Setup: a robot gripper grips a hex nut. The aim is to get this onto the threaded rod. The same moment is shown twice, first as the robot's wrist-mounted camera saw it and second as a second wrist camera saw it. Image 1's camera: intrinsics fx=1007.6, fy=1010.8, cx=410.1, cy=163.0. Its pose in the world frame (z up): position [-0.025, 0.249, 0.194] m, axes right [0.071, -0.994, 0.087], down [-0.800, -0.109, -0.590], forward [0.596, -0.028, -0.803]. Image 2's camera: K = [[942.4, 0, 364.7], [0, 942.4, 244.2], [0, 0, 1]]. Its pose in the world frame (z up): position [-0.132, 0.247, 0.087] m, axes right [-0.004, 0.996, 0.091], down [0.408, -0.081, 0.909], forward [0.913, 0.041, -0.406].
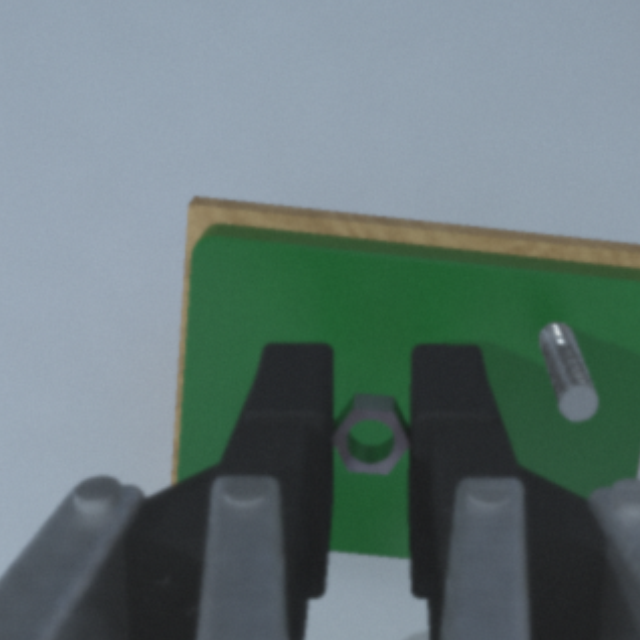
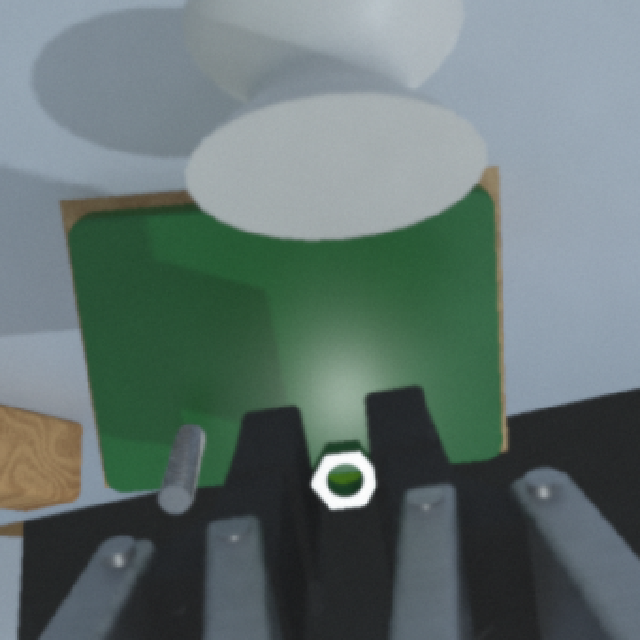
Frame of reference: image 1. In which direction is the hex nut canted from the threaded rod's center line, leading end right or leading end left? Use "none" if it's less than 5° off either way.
none
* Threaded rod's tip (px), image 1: (578, 403)
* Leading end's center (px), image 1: (371, 423)
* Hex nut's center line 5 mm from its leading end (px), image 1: (370, 441)
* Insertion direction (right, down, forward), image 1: [0.00, -0.24, 0.97]
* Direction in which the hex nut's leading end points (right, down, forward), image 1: [0.00, -0.24, 0.97]
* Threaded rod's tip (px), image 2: (175, 499)
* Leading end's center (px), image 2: (344, 465)
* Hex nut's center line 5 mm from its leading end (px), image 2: (345, 480)
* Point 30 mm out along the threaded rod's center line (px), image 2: (147, 608)
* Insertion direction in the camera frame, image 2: [-0.06, -0.26, 0.96]
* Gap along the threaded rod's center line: 2.8 mm
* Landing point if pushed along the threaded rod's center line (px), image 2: (343, 457)
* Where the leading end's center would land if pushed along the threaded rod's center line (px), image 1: (372, 414)

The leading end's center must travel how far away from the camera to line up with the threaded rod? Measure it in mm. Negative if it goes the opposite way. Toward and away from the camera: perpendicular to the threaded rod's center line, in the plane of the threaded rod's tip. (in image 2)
10.3

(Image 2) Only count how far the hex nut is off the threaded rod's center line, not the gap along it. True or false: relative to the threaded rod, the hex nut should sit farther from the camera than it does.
True
